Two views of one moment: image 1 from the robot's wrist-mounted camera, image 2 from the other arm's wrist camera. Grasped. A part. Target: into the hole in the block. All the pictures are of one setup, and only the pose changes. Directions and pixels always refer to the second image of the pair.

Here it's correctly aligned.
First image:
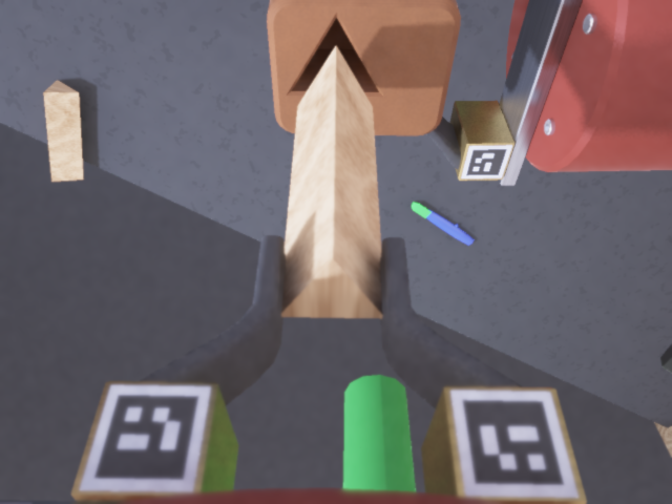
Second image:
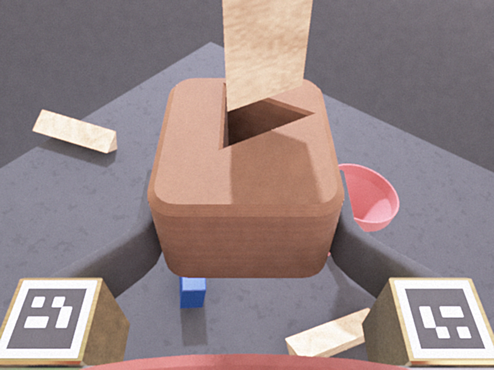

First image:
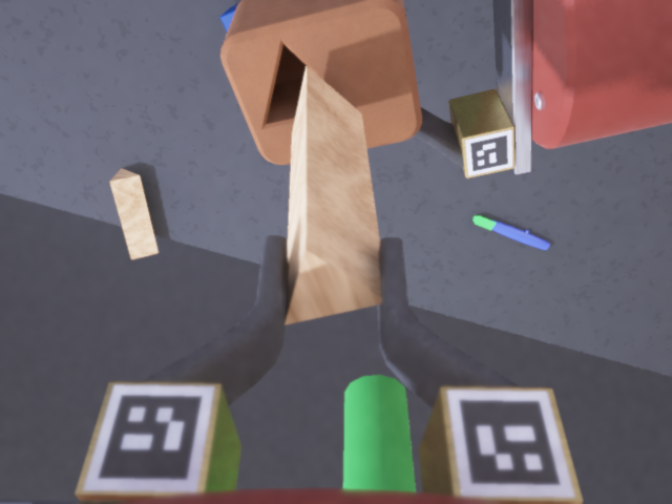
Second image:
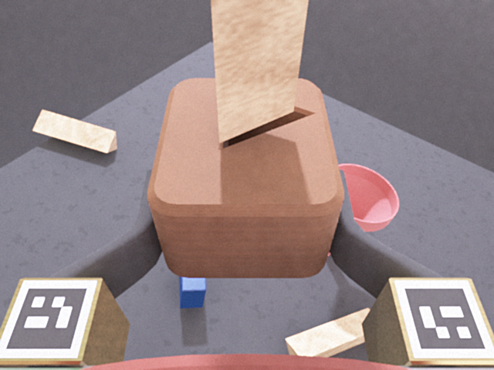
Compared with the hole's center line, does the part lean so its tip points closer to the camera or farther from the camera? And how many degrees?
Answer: farther, 3.2°
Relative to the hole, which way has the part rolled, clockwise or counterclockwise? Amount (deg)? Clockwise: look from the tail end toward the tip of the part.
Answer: counterclockwise, 2.2°
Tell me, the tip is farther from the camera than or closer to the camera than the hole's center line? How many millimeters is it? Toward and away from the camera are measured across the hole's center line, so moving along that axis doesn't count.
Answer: closer, 5.9 mm
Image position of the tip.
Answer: (244, 112)
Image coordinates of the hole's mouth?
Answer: (252, 113)

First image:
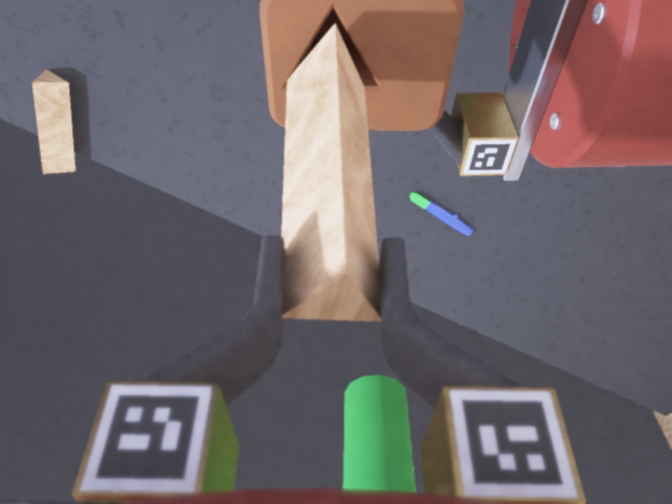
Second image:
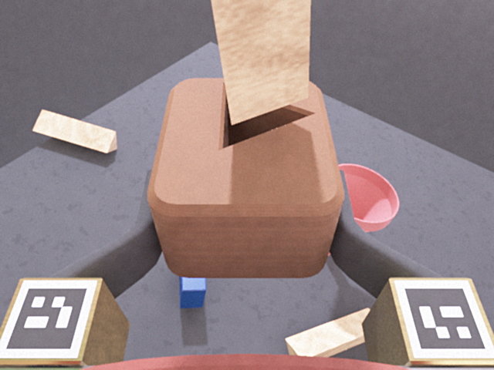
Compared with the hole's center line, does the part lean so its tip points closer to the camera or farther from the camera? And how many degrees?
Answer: farther, 1.8°
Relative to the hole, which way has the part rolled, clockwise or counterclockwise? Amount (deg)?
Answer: clockwise, 6.9°
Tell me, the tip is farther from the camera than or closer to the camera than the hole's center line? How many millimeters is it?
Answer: farther, 1.1 mm
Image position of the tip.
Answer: (260, 98)
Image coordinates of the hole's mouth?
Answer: (252, 113)

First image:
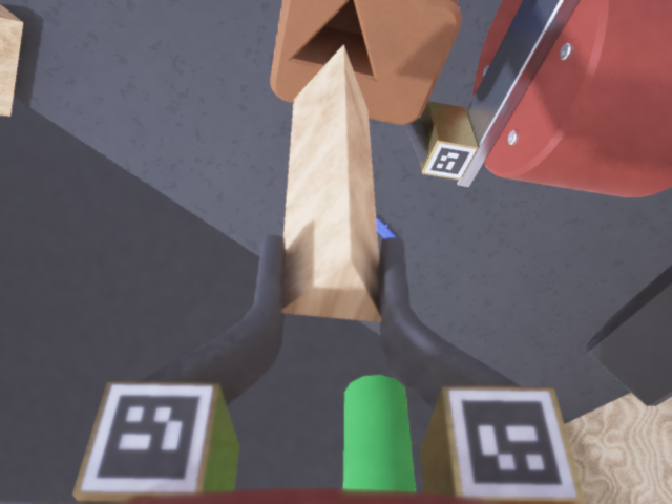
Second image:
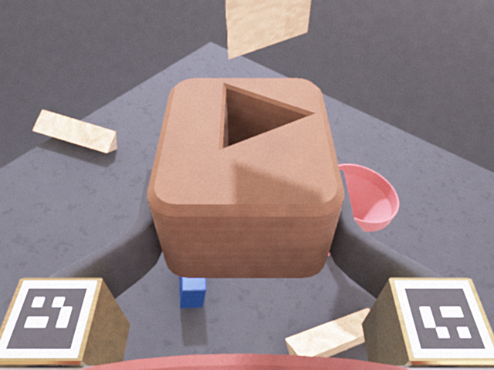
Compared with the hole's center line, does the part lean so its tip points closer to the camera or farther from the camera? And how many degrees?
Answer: farther, 0.6°
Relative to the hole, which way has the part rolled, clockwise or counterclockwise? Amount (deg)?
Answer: counterclockwise, 3.4°
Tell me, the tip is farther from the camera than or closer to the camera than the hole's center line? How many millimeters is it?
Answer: farther, 1.4 mm
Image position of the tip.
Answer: (254, 33)
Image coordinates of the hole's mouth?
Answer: (252, 113)
